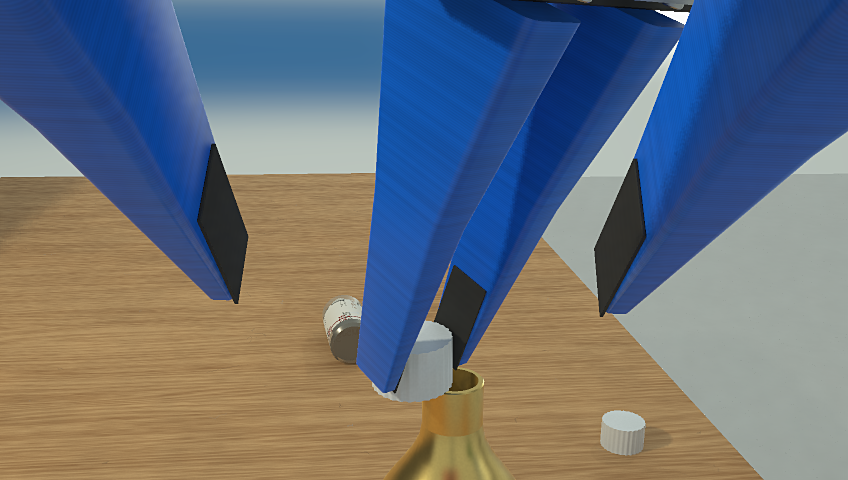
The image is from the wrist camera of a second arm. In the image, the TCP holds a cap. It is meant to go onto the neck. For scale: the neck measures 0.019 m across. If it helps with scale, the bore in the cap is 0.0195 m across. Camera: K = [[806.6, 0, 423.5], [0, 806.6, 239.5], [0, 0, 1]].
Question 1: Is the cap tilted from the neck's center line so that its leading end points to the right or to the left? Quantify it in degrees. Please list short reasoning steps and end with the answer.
Leading end at x=412, y=381
10 mm back along its center line: x=411, y=350
If it were straight, that would be at x=412, y=350
The difference has a component of 0.9 px to the left
At about 3.48 px/mm, that's 0.9 / 3.48 = 0.3 mm
Its rear end leans asin(0.3 / 10) = 2° that way, so its leading end points to the right
So: Right, 2 deg

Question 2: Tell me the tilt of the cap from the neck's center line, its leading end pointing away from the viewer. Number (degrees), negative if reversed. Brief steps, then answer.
Leading end at x=412, y=381
10 mm back along its center line: x=411, y=350
If it were straight, that would be at x=412, y=350
The difference has a component of 0.5 px toward the viewer
At about 1.44 px/mm, that's 0.5 / 1.44 = 0.3 mm
Its rear end leans asin(0.3 / 10) = 2° that way, so its leading end points away from the viewer
So: 2

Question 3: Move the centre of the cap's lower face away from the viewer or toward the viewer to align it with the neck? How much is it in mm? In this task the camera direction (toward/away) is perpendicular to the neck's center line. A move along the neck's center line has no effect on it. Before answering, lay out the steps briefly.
Leading end at x=412, y=381, neck at x=453, y=379
Gap along the axis ≈ 5.2 mm
Pushed straight on, it lands at x=412, y=398
Its miss has a component of 19.2 px toward the viewer
Scale that way ≈ 1.52 px/mm
Offset = 19.2 / 1.52 = 12.6 mm
So: Away, 12.6 mm

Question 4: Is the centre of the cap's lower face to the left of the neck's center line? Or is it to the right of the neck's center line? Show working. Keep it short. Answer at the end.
Leading end at x=412, y=381, neck at x=453, y=379
Gap along the axis ≈ 5.2 mm
Pushed straight on, it lands at x=412, y=398
Its miss has a component of 41.0 px to the left
Scale that way ≈ 3.33 px/mm
Offset = 41.0 / 3.33 = 12.3 mm
So: Left

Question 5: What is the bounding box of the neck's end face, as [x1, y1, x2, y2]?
[422, 366, 484, 393]

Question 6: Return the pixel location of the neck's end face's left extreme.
x=422, y=379

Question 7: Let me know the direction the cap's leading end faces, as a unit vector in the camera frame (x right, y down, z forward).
[0.01, 0.95, 0.32]

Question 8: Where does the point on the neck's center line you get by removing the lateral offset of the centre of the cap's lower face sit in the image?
x=453, y=364
